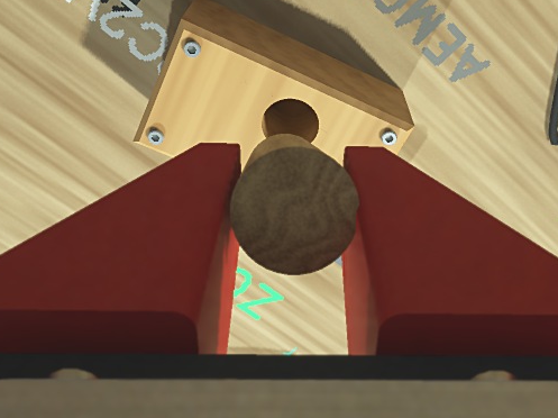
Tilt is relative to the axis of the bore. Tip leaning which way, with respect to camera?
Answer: Away from the camera.

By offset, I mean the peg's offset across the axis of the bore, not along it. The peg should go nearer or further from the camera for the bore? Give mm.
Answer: Further, 10.8 mm.

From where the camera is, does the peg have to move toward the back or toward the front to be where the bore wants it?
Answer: back

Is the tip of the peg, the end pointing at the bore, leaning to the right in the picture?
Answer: No

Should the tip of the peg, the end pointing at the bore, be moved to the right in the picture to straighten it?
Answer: Yes
